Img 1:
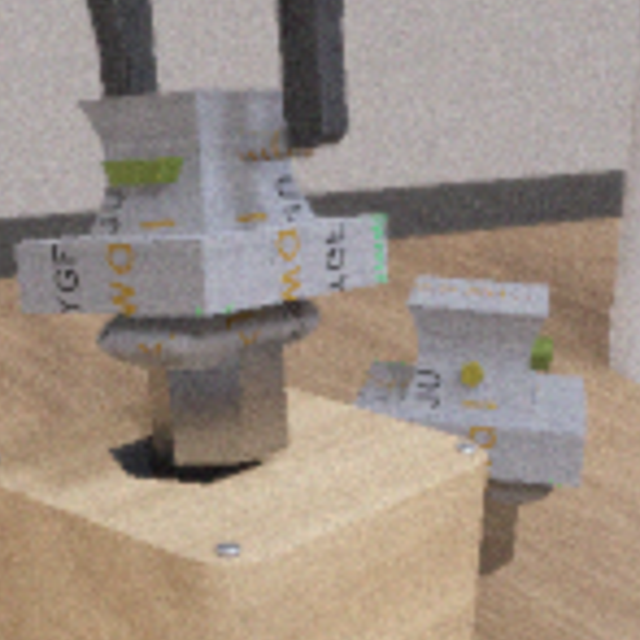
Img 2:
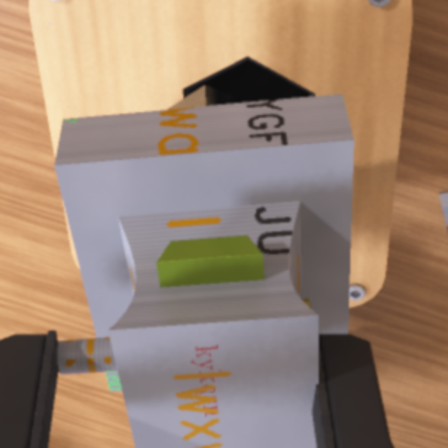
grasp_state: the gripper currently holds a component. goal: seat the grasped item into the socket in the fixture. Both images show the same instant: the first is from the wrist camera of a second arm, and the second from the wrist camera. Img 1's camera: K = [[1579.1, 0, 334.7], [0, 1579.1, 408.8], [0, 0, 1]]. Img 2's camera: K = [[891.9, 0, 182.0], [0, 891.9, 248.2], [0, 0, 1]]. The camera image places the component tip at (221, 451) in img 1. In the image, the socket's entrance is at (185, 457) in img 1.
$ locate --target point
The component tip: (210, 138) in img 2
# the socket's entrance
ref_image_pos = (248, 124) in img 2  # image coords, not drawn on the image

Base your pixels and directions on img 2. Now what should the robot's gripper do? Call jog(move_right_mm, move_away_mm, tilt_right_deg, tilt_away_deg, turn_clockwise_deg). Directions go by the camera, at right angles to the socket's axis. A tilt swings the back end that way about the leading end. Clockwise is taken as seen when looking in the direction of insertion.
jog(6.0, -3.5, -11, 0, 2)
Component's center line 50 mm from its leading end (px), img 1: (198, 153)
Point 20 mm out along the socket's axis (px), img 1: (187, 345)
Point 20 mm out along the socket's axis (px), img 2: (233, 187)
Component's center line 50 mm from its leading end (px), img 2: (218, 343)
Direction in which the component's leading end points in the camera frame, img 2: [0.00, -0.66, 0.75]
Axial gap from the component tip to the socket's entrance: 2 mm
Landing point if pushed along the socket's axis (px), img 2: (212, 131)
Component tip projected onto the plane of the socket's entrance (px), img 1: (221, 464)
